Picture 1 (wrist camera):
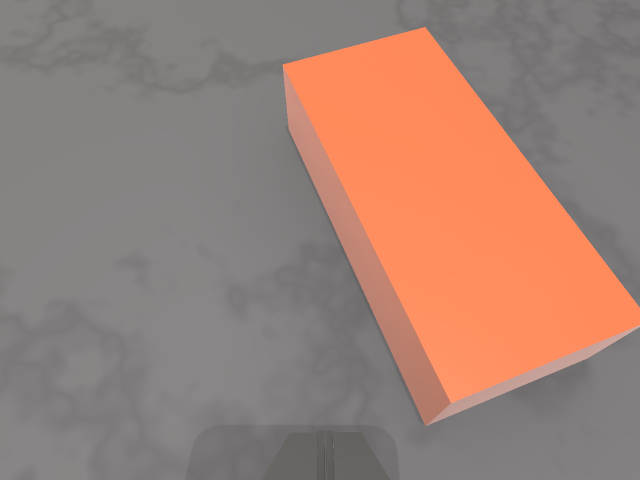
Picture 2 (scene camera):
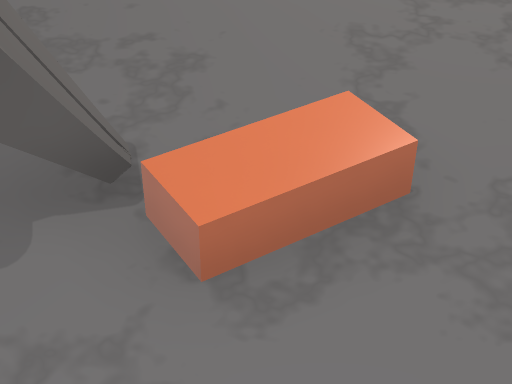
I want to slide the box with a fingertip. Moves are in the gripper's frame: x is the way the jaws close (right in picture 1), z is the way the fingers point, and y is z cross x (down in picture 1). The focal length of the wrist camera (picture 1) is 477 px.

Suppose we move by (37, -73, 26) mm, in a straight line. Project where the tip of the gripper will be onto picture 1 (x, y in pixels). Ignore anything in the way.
(478, 104)

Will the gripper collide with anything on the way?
Yes.

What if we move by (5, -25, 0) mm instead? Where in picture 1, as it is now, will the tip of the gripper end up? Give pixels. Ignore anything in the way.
(347, 346)
